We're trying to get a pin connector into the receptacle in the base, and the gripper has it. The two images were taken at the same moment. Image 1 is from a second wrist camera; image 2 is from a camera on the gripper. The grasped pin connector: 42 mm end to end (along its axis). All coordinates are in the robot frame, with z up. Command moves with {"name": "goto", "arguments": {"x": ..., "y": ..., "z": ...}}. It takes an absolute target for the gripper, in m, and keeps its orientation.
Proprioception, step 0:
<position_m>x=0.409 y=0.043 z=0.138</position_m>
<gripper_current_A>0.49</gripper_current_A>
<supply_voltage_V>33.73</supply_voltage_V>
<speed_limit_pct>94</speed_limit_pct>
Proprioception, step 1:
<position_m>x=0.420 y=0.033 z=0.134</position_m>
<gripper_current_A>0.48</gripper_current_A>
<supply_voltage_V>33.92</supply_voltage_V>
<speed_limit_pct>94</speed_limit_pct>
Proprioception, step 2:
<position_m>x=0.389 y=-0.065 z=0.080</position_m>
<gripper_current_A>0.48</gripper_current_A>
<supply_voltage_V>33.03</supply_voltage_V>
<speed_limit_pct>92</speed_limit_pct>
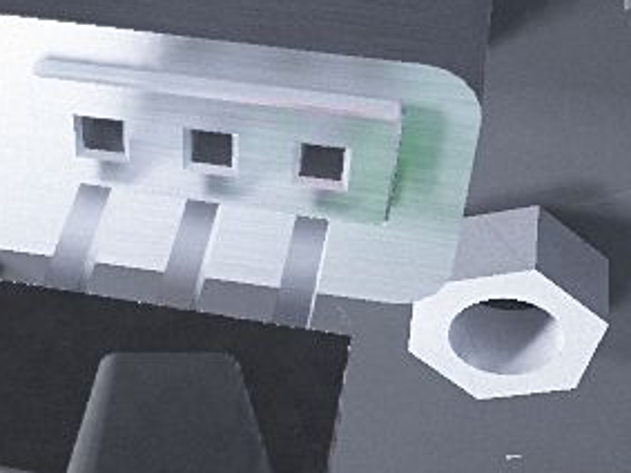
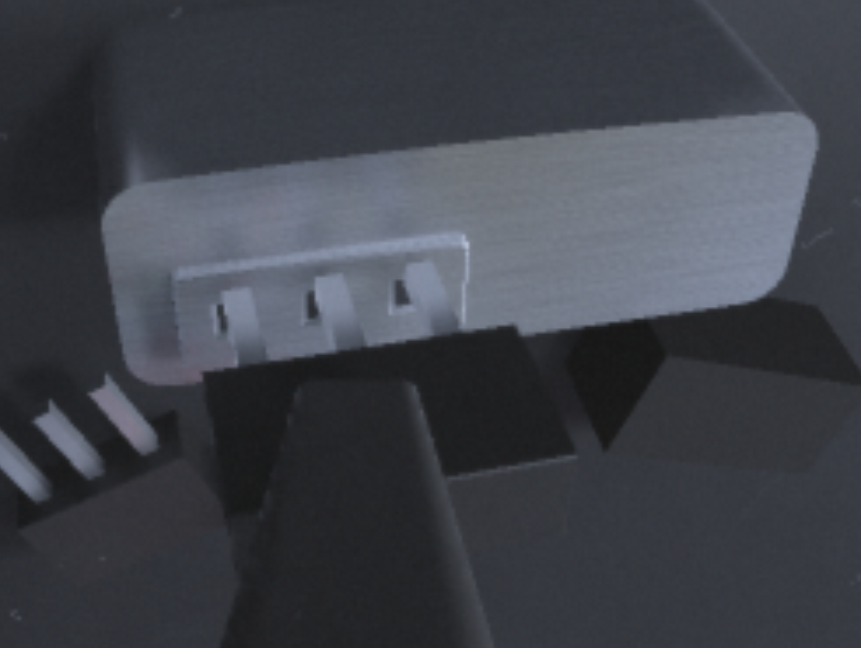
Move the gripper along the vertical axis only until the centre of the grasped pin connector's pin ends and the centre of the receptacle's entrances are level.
{"name": "goto", "arguments": {"x": 0.389, "y": -0.065, "z": 0.077}}
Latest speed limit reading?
92%
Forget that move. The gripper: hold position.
{"name": "goto", "arguments": {"x": 0.389, "y": -0.065, "z": 0.080}}
